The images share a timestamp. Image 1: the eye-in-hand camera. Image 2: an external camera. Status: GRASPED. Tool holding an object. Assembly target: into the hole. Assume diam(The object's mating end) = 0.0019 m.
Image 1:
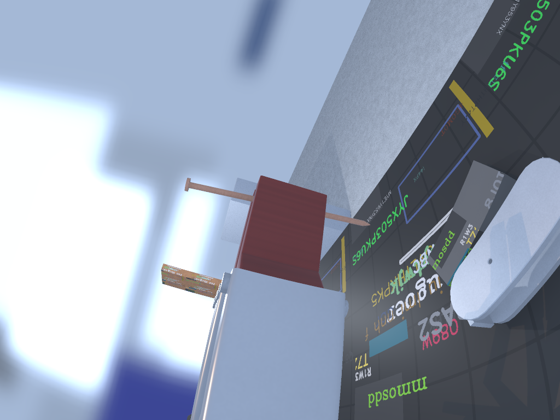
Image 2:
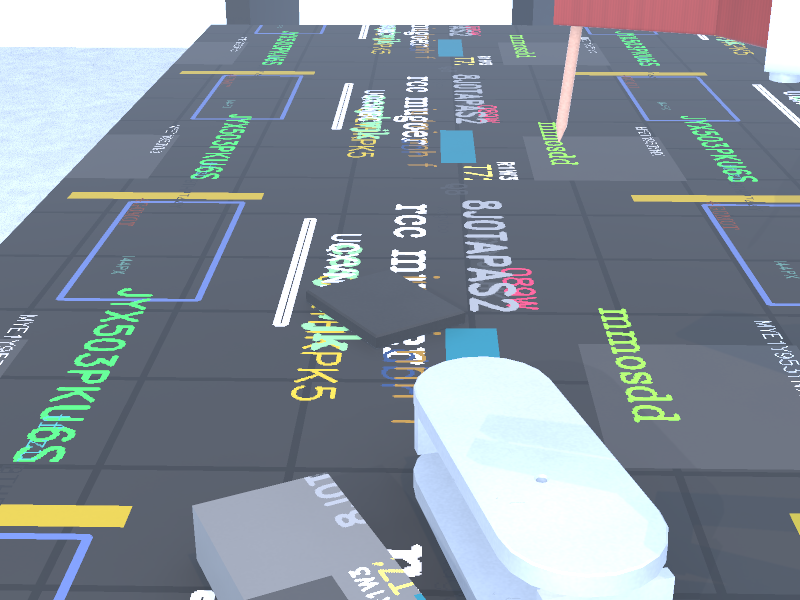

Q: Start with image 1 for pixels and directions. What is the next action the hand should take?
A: Swing the object's tail end 3.3 deg toward the top of the picture and 4.9 deg to the far side, pivoting on its tip. Then push it straight in.
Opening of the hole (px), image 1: (489, 261)
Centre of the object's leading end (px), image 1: (370, 224)
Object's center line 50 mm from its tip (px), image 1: (232, 194)
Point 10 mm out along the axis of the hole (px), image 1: (477, 257)
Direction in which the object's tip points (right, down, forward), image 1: [0.95, 0.21, 0.23]
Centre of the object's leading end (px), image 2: (558, 141)
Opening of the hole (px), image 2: (541, 478)
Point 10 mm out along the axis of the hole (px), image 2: (543, 434)
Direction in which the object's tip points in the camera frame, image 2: [-0.10, 0.92, 0.38]
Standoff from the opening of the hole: 68 mm
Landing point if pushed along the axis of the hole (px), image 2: (541, 478)
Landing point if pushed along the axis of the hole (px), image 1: (489, 261)

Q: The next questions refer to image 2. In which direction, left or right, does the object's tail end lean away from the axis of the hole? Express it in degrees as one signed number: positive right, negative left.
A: 5.6
